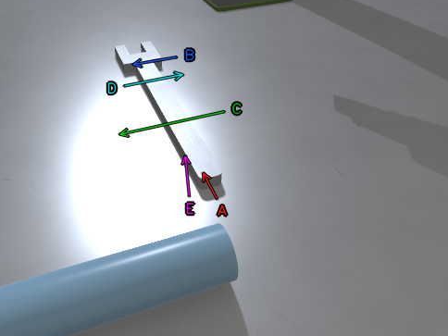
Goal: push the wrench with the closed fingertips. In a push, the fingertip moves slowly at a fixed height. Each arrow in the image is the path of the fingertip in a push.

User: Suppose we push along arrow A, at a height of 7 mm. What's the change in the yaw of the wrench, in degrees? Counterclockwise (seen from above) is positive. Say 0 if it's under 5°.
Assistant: 0
